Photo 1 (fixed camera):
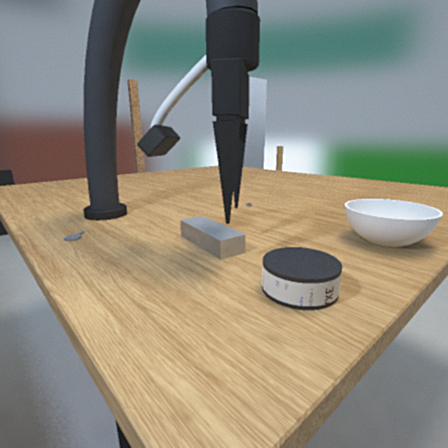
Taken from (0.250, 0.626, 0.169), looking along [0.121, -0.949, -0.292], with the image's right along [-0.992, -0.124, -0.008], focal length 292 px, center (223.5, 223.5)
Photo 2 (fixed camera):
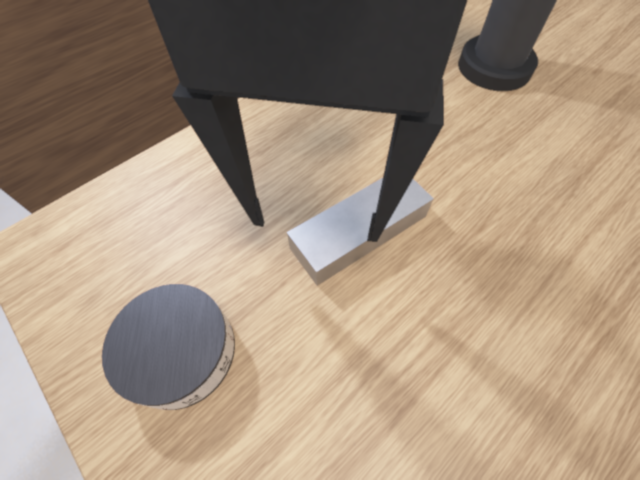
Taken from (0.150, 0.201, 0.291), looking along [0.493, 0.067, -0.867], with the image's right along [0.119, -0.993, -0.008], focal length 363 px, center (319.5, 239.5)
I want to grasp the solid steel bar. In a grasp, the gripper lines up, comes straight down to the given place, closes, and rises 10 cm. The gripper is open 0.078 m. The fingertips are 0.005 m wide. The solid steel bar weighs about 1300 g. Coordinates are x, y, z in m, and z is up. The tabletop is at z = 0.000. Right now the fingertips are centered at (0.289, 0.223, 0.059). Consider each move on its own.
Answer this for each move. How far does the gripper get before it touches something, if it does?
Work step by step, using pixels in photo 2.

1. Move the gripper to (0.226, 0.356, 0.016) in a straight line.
Path of the gripper's tip: (315, 231) to (139, 311)
Height above the table: 0.059 m to 0.016 m
After 0.124 m, a finger hits the can at (215, 303).
Answer: About 0.124 m

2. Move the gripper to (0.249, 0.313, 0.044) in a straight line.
Path of the gripper's tip: (315, 231) to (189, 276)
Height above the table: 0.059 m to 0.044 m
Nothing is in the way.
Answer: All the way

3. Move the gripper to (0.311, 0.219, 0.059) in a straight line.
Path of the gripper's tip: (315, 231) to (323, 208)
Height above the table: 0.059 m to 0.059 m
Nothing is in the way.
Answer: All the way

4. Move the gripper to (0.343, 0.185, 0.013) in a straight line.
Path of the gripper's tip: (315, 231) to (364, 212)
Height above the table: 0.059 m to 0.013 m
After 0.054 m, a finger hits the solid steel bar at (396, 221).
Answer: About 0.054 m

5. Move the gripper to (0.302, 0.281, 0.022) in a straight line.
Path of the gripper's tip: (315, 231) to (251, 234)
Height above the table: 0.059 m to 0.022 m
After 0.058 m, a finger hits the solid steel bar at (309, 238).
Answer: About 0.058 m
